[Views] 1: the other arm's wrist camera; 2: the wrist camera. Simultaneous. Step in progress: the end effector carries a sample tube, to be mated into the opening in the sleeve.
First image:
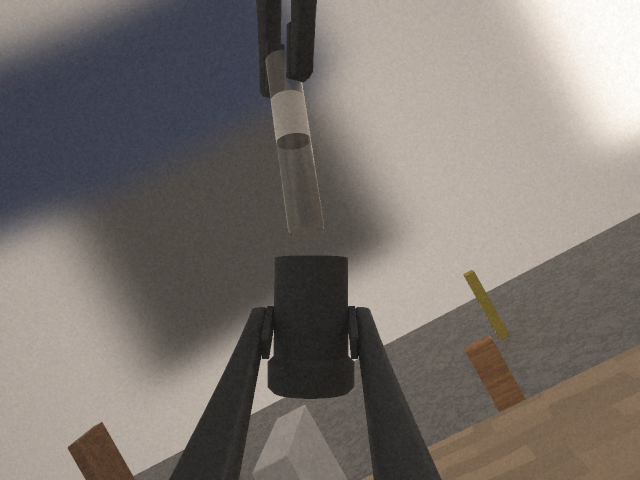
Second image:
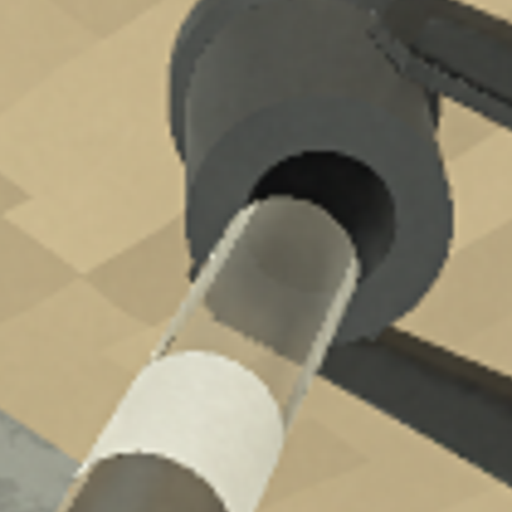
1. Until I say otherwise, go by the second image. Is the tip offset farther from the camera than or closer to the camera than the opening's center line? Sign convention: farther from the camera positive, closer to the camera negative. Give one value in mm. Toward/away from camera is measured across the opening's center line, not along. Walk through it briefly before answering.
The second image: tip at (290, 258), opening at (319, 222)
The first image: tip at (306, 231), opening at (311, 258)
Let g be the gap along the axis, d the offset away from the second image's camera, and s the offset to the right in the second image
s ≈ -2.3 mm
In the second image it looks 2.2 mm out along the axis: 0.36 g + 0.93 d + 0.02 s = 2.2
In the first image it looks 7.1 mm out along the axis: 1.0 g + 0.05 d + 0.05 s = 7.1
Solving: g = 7.2 mm, d = -0.4 mm
Final answer: -0.4
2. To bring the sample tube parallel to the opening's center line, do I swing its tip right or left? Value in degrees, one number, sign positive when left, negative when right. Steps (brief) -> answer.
Tip at (290, 258)
30 mm back along its center line: (191, 446)
If it were straight, that would be at (308, 448)
The difference has a component of 116.5 px left
At about 16.83 px/mm, that's 116.5 / 16.83 = 6.9 mm
Its back end leans asin(6.9 / 30) = 13° that way, so its tip points right
Final answer: +13
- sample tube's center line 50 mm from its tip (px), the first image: (283, 73)
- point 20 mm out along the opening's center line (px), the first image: (311, 184)
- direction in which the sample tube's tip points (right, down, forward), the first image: [0.14, 0.95, -0.28]
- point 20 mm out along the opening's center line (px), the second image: (333, 333)
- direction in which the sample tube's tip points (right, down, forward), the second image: [0.24, -0.37, 0.90]
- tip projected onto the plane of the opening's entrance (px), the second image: (286, 221)
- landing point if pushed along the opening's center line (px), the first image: (306, 258)
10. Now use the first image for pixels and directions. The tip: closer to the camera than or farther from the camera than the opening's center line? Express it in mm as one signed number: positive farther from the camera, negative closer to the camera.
+2.0
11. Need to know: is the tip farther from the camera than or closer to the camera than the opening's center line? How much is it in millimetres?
farther, 2.0 mm
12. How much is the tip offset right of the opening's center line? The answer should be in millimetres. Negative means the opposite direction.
-1.2
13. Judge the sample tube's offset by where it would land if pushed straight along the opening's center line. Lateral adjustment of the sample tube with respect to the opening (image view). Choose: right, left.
Right
